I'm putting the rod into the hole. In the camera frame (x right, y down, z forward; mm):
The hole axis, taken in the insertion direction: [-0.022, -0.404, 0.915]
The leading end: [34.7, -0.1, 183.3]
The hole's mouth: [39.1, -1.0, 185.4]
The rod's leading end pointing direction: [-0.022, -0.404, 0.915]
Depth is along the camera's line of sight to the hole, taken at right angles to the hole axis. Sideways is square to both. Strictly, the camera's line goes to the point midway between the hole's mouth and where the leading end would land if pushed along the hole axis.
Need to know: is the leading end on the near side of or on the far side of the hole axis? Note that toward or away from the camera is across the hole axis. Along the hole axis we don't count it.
near side
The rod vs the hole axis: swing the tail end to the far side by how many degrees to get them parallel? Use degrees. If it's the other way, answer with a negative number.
0
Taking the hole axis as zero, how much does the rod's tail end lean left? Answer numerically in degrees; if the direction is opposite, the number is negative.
0
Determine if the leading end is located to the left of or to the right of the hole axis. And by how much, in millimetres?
4 mm left
